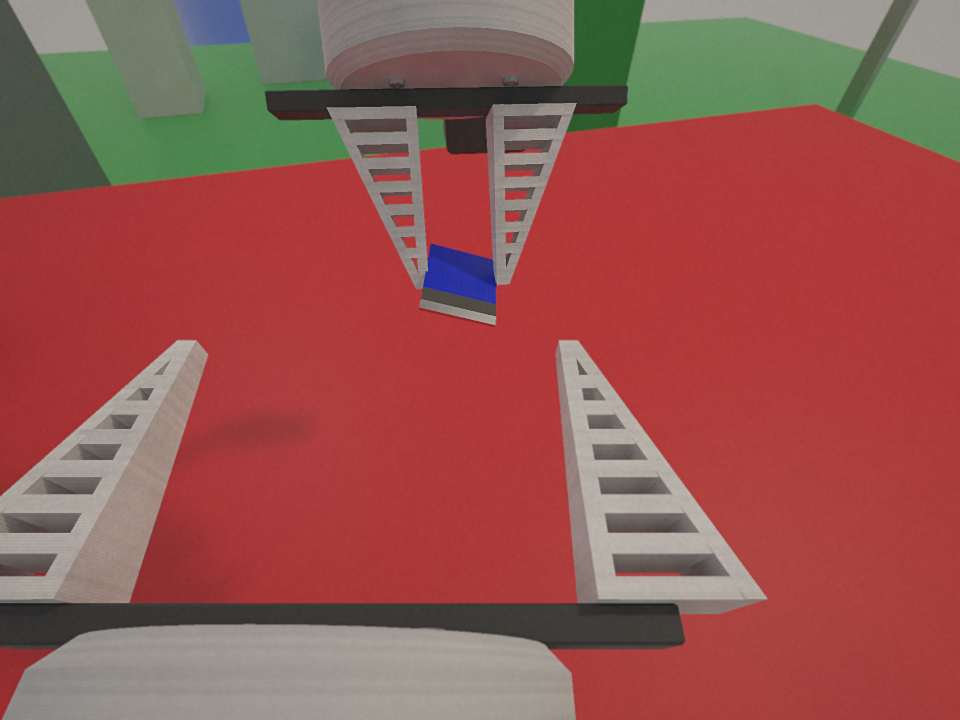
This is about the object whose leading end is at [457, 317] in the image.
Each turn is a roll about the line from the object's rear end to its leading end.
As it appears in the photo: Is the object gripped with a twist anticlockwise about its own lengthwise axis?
No
